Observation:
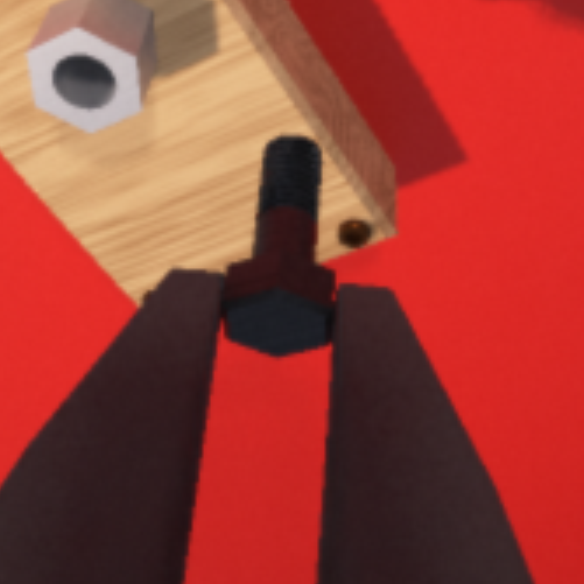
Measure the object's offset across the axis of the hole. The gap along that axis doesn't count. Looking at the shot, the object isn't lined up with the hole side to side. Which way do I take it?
Left

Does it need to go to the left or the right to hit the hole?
left

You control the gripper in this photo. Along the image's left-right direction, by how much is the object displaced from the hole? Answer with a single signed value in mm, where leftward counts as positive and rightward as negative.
-29.6 mm

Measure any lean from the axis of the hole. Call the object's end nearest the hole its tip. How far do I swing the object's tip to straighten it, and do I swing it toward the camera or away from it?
7°, away from the camera
